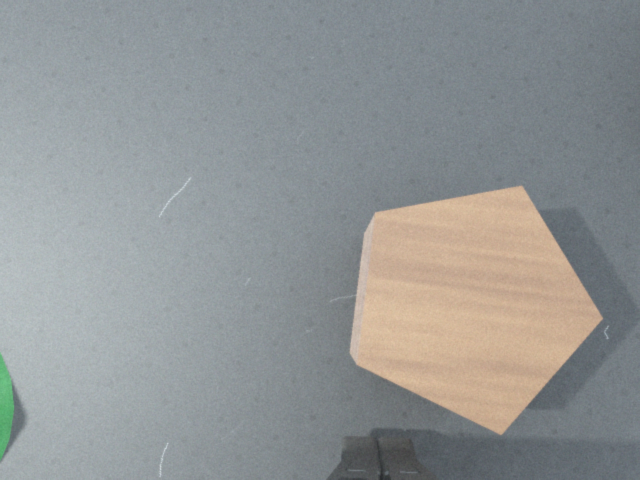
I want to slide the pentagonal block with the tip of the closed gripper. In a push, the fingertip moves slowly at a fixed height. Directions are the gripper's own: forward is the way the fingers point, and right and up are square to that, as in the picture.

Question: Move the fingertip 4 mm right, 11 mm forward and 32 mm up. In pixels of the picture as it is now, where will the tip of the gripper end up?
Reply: (391, 344)

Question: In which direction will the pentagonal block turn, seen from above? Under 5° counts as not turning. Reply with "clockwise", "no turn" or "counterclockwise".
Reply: clockwise

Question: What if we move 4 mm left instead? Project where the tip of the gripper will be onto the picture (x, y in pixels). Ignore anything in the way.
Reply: (362, 457)
